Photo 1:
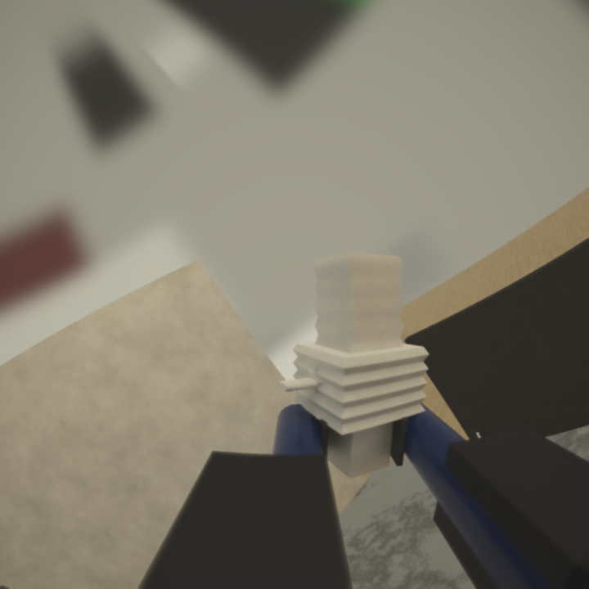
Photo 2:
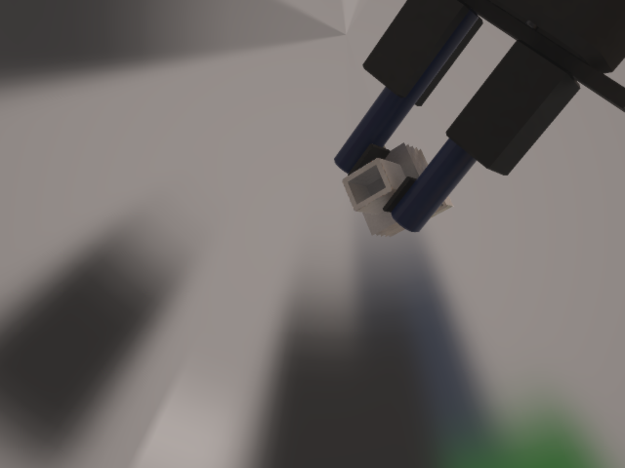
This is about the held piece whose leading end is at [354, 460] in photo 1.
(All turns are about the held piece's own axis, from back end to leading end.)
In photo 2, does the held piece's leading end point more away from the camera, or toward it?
Toward
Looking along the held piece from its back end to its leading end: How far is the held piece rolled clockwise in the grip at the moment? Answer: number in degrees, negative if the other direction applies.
-23
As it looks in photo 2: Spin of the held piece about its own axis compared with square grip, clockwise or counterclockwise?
Clockwise
